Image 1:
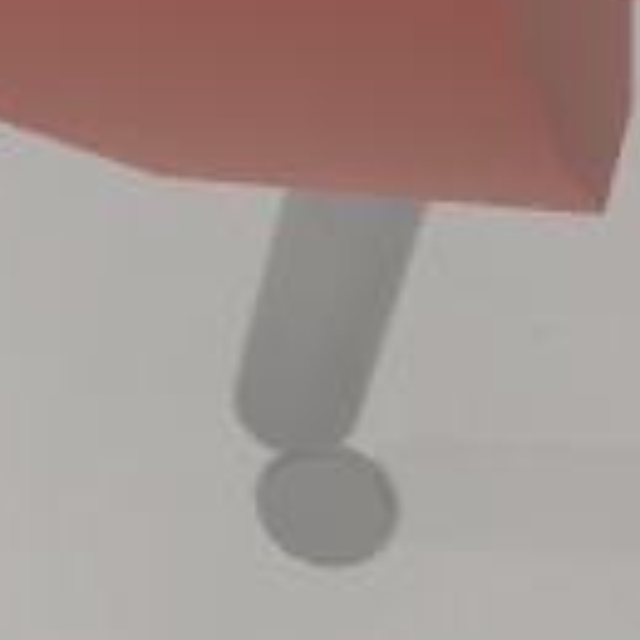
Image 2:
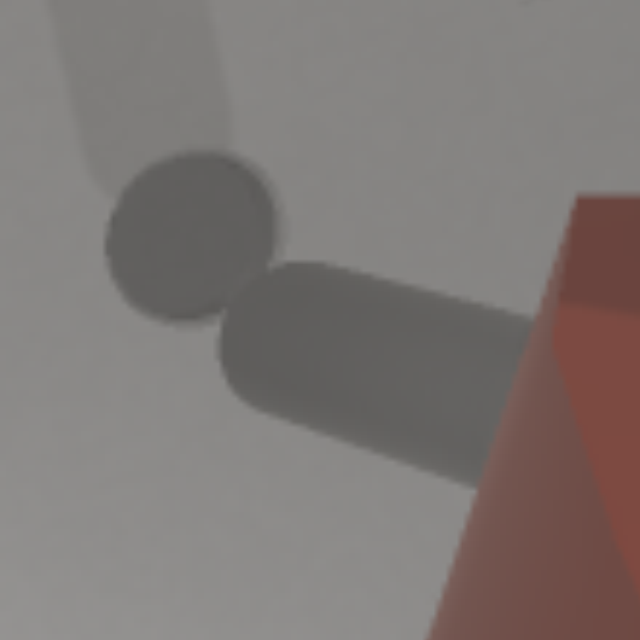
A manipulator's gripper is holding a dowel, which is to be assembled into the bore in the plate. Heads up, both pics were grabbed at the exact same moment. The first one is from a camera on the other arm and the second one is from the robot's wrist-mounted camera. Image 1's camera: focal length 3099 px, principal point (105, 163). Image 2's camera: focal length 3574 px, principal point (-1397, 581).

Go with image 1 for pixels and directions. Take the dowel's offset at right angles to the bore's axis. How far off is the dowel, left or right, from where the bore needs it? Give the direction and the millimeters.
2.9 mm left

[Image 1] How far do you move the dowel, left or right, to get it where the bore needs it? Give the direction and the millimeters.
2.9 mm right

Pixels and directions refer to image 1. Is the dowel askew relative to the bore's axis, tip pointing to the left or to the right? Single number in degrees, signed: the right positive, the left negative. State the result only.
0
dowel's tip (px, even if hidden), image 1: (295, 405)
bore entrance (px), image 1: (328, 499)
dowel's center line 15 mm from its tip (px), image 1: (343, 237)
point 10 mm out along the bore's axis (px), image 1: (360, 401)
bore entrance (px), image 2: (196, 238)
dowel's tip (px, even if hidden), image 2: (289, 336)
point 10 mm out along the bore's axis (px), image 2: (311, 268)
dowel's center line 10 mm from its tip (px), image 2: (417, 376)
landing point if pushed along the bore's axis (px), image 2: (196, 308)
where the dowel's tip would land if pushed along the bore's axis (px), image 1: (271, 486)

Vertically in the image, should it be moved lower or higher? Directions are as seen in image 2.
Higher

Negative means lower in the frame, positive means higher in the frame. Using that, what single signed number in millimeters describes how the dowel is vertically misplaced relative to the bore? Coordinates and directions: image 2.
-2.7 mm

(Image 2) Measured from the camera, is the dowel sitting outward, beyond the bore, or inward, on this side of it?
Outward
